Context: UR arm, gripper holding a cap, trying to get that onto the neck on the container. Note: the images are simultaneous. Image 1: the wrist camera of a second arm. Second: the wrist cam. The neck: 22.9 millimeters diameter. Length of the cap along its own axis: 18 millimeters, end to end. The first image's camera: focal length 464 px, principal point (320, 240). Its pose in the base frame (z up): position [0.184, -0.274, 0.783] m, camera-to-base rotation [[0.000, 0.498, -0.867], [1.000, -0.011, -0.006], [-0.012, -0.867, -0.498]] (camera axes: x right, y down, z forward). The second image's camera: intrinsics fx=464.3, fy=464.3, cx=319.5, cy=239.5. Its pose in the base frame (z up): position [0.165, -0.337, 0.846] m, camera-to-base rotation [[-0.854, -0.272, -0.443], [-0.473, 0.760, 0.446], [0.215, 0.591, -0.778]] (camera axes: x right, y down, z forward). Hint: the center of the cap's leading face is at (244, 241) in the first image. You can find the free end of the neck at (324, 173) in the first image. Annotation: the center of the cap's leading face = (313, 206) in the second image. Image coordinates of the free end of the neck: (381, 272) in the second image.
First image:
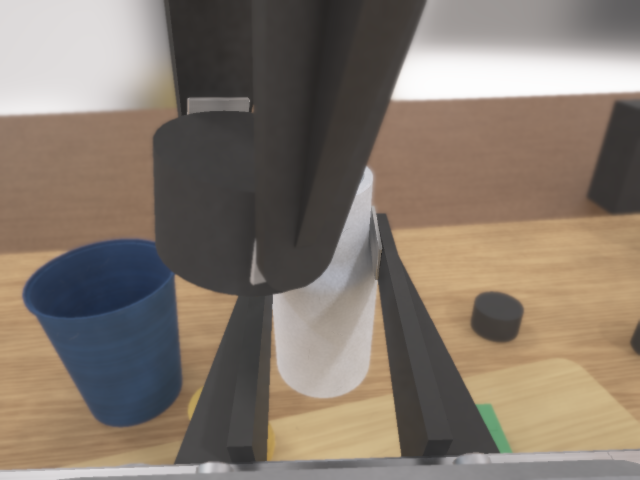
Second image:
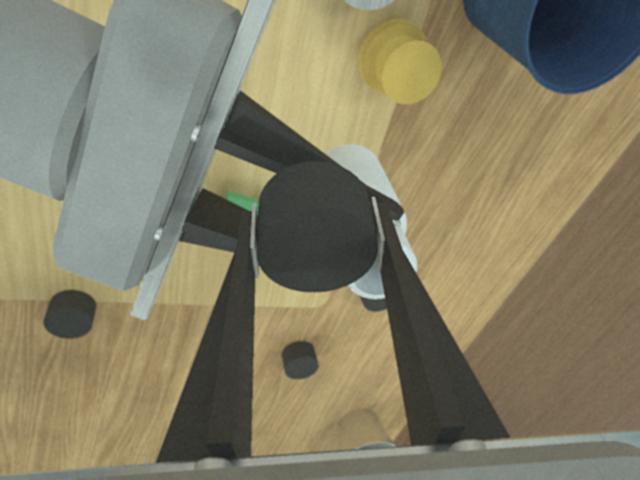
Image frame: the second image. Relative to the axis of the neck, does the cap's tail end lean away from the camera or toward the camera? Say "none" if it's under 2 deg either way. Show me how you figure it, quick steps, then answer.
Leading end at (313, 206)
10 mm back along its center line: (315, 231)
If it were straight, that would be at (317, 226)
The difference has a component of 5.0 px away from the camera
At about 3.31 px/mm, that's 5.0 / 3.31 = 1.5 mm
Its tail end leans asin(1.5 / 10) = 9° that way, so its leading end points toward the camera
=> away
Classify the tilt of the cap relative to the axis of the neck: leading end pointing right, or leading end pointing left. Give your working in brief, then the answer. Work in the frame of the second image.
Leading end at (313, 206)
10 mm back along its center line: (315, 231)
If it were straight, that would be at (317, 226)
The difference has a component of 3.6 px left
At about 3.97 px/mm, that's 3.6 / 3.97 = 0.9 mm
Its tail end leans asin(0.9 / 10) = 5° that way, so its leading end points right
=> right
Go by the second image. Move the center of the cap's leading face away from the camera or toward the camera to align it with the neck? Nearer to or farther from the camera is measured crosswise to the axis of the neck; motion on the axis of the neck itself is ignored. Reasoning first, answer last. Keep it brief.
The second image: leading end at (313, 206), neck at (381, 272)
The first image: leading end at (244, 241), neck at (324, 173)
Let g be the gap along the axis, d the offset away from the second image's camera, and s the offset to the right in the second image
s ≈ -13.6 mm
In the second image it looks -22.6 mm out along the axis: 0.66 g + 0.75 d + 0.05 s = -22.6
In the first image it looks -13.8 mm across the axis (right is positive): 0.71 d - 0.7 s = -13.8
Solving: g = 4.1 mm, d = -32.8 mm
=> away
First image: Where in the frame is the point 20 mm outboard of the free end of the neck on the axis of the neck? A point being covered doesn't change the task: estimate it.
(325, 88)
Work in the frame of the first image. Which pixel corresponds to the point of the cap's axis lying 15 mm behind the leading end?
(252, 162)
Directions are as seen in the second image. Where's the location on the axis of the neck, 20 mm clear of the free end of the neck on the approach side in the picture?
(397, 317)
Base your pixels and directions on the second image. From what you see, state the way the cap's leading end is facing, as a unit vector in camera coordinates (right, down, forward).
[-0.07, -0.70, 0.71]
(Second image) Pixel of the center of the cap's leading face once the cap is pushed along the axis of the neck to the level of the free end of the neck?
(311, 198)
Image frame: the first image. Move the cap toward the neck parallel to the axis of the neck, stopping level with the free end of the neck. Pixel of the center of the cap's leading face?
(246, 260)
